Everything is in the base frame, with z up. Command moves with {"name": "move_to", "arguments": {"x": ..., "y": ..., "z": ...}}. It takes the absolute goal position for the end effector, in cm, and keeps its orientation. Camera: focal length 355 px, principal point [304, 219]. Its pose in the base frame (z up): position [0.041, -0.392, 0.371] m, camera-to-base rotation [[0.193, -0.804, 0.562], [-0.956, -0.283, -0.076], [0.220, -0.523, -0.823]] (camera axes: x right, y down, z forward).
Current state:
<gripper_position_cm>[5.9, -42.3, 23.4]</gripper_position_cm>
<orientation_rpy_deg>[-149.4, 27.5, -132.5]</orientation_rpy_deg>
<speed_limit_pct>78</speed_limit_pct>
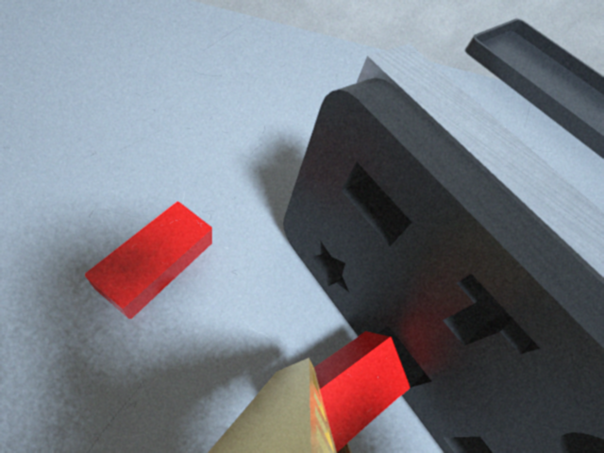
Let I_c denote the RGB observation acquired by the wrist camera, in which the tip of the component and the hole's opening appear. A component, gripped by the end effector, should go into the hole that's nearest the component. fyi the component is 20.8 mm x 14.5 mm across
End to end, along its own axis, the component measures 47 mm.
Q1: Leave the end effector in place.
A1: {"name": "move_to", "arguments": {"x": 5.9, "y": -42.3, "z": 23.4}}
